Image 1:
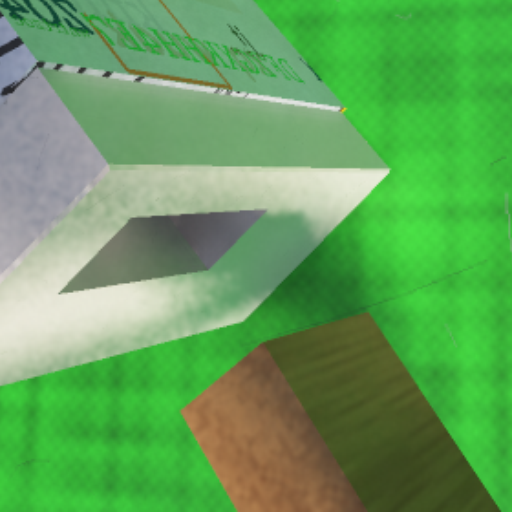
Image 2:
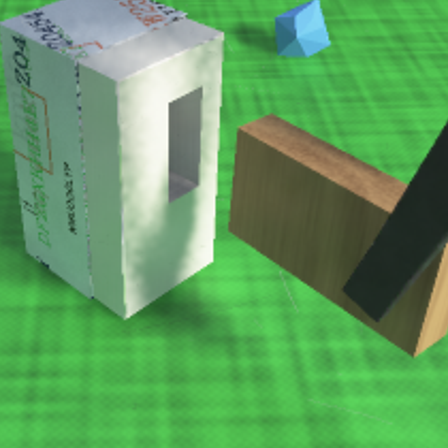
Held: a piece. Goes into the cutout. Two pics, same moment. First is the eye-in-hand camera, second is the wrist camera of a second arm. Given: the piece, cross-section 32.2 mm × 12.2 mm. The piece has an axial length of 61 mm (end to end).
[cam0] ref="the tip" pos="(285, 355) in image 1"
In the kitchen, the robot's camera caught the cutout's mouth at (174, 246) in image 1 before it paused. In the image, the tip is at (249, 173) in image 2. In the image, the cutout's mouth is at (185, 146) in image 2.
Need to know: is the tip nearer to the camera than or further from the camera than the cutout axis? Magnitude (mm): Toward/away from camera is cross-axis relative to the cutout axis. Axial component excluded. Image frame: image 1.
nearer, 1 mm

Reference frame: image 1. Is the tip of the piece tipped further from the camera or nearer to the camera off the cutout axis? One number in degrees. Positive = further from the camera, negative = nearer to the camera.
-2

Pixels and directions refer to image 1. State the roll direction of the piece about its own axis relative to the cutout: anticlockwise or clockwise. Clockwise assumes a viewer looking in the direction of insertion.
clockwise

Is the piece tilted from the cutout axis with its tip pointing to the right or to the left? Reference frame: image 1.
right

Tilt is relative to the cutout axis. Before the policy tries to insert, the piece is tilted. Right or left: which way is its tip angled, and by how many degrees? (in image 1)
Right, 5 degrees

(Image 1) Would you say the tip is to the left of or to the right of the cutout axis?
right

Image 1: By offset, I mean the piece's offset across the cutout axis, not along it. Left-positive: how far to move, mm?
3 mm
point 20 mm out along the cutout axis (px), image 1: (263, 367)
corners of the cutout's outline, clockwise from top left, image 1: (131, 217), (268, 208), (208, 270), (56, 294)
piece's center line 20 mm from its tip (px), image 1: (373, 497)
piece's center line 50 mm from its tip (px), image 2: (405, 268)
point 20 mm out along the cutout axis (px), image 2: (239, 175)
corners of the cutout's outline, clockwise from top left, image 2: (169, 102), (202, 85), (199, 186), (168, 204)
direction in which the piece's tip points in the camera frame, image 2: [-0.61, -0.46, 0.64]
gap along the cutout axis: 21 mm
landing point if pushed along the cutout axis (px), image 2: (192, 144)
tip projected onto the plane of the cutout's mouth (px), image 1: (192, 231)
